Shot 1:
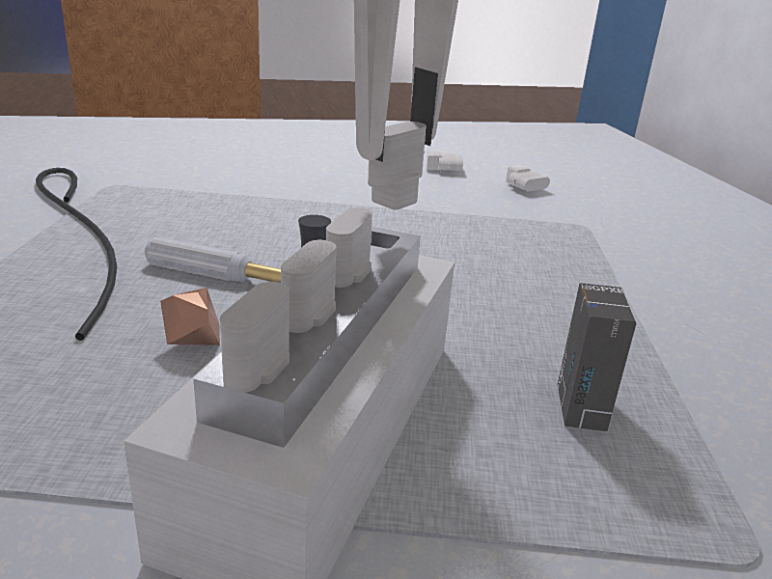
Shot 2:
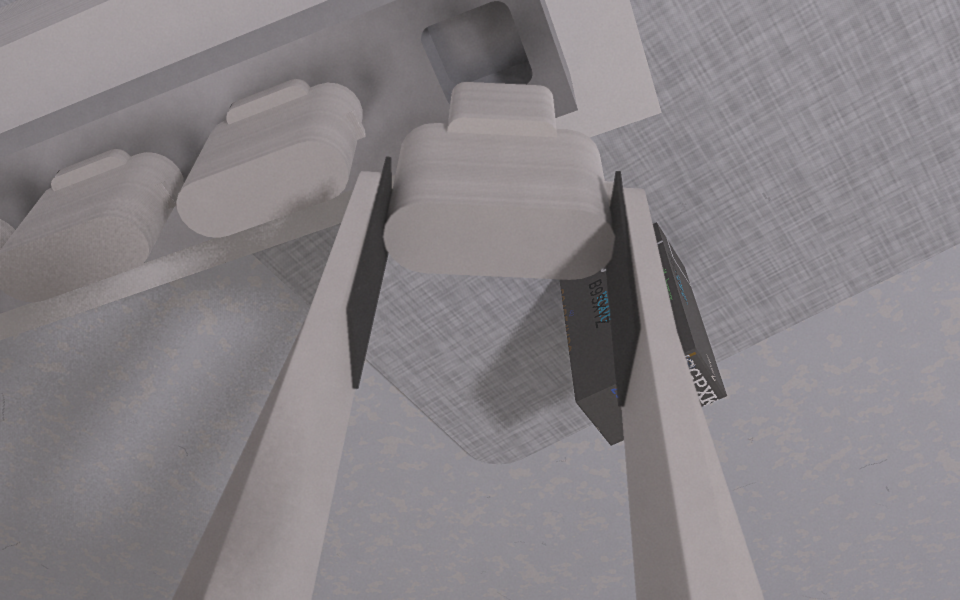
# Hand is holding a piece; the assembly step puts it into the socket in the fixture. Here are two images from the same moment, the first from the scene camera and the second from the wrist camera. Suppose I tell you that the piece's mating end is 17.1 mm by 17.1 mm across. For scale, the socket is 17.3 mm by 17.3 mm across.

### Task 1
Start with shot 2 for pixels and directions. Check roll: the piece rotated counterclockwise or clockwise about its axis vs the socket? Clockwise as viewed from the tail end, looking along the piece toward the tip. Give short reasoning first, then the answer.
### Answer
Across its tip, its midline runs from (453, 126) to (547, 130)
Matched to the socket, that would run from (456, 143) to (545, 113)
So it's rolled about 24° clockwise
Answer: Clockwise
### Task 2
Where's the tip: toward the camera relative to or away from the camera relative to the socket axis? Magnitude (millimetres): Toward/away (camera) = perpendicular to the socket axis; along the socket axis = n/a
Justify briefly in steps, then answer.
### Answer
Shot 2: tip at (500, 128), socket at (477, 56)
Shot 1: tip at (394, 201), socket at (378, 239)
Let g be the gap along the axis, d the offset away from shot 2's camera, and s the offset to the right in shot 2
s ≈ 3.7 mm
In shot 2 it looks 11.9 mm out along the axis: 0.37 g + 0.93 d - 0.03 s = 11.9
In shot 1 it looks 18.4 mm out along the axis: 0.92 g - 0.24 d + 0.31 s = 18.4
Solving: g = 20.0 mm, d = 4.9 mm
Answer: Away, 4.9 mm
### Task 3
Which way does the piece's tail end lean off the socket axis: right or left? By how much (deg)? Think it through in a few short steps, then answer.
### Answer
Tip at (500, 128)
30 mm back along its center line: (499, 221)
If it were straight, that would be at (505, 222)
The difference has a component of 5.5 px left
At about 6.91 px/mm, that's 5.5 / 6.91 = 0.8 mm
Its tail end leans asin(0.8 / 30) = 2° that way, so its tip points right
Answer: Left, 2°
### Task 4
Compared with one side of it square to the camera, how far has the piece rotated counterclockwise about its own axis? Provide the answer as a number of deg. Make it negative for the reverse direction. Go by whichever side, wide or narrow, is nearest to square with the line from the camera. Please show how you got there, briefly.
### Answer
Across its tip, its midline runs from (453, 126) to (547, 130)
Square to the camera, that would run from (453, 128) to (547, 128)
So it's rolled about 3° clockwise
Answer: -3
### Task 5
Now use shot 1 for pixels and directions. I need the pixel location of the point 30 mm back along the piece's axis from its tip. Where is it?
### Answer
(397, 139)
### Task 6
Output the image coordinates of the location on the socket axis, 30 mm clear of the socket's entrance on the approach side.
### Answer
(382, 180)
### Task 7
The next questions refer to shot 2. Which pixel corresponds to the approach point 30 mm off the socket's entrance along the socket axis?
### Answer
(477, 129)
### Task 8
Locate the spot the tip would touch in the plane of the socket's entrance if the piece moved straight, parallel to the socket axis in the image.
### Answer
(497, 80)
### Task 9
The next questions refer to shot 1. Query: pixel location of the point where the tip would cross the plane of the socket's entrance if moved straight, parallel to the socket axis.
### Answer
(391, 240)
